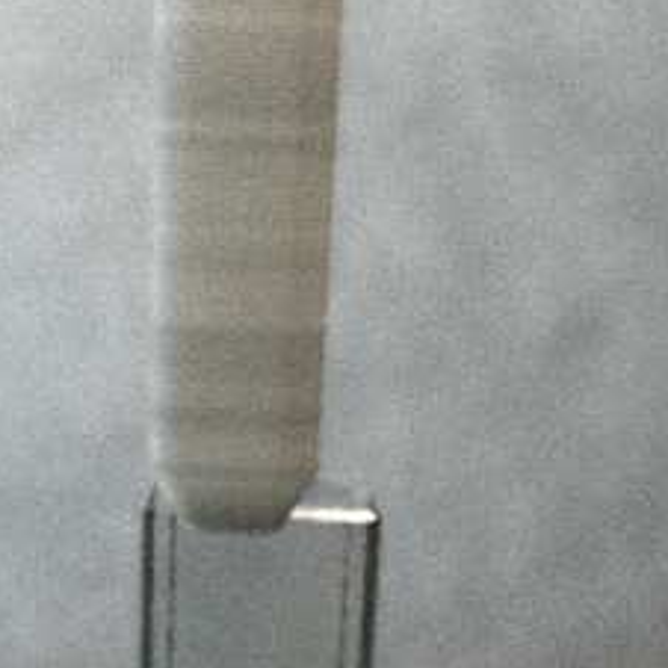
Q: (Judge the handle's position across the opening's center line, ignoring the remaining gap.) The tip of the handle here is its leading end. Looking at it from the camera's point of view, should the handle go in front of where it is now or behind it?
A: behind
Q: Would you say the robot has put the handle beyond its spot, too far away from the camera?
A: No
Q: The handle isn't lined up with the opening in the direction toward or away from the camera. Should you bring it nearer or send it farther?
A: Farther
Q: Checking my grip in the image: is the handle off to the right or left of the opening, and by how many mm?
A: Left, 2 mm
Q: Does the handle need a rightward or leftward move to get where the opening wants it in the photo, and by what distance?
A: Rightward, 2 mm
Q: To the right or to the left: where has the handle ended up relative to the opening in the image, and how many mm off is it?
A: To the left, 2 mm
